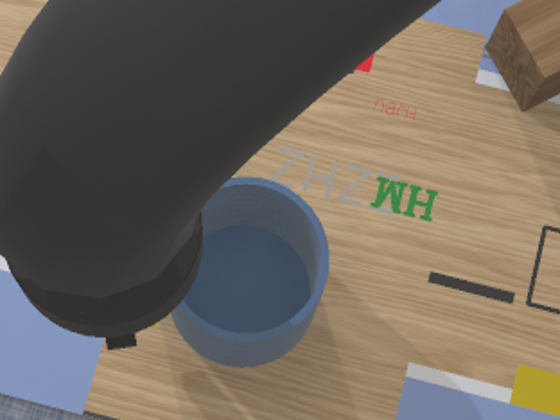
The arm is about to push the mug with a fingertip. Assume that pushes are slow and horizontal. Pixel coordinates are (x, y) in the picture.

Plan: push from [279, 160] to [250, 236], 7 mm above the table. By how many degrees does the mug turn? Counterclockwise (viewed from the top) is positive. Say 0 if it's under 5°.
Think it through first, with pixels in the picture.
In the picture, it goes mostly down.
The center of mass is at [233, 270]. Projected to the push's height, it's at [233, 282].
The push's line passes through the center of mass.
Pushing down, through the center of mass, slides it with almost no turn.
Answer: 0
